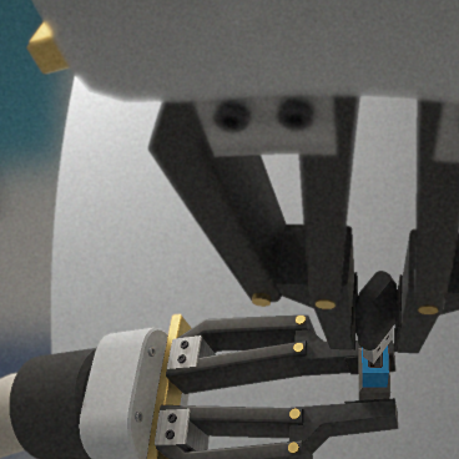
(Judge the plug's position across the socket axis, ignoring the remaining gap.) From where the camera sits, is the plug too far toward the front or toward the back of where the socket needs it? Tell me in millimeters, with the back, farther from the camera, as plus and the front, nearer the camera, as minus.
-9.0 mm
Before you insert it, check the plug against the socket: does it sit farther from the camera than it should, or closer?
Closer
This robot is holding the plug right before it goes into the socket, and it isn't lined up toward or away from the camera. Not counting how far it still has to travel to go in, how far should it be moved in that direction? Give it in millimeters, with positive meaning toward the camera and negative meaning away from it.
-9.0 mm
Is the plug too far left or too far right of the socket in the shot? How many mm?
Right, 1.0 mm
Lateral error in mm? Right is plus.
1.0 mm
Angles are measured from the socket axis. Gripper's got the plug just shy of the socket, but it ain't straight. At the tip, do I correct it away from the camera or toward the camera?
Toward
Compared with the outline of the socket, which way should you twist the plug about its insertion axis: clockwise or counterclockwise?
Twist it counterclockwise.
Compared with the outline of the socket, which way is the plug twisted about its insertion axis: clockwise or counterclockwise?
It's twisted clockwise.
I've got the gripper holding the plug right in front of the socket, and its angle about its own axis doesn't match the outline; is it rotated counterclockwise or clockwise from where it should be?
It's rotated 36° clockwise from where it should be.
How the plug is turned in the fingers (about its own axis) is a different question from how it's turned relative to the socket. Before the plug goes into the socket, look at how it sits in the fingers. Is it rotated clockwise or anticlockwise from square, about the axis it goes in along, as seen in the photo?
It's rotated clockwise from square.
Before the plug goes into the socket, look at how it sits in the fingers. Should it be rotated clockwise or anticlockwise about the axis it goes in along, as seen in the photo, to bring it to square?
It should be rotated anticlockwise.
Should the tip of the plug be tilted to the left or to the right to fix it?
The tip should be tilted to the left.
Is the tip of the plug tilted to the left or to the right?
The tip is tilted to the right.
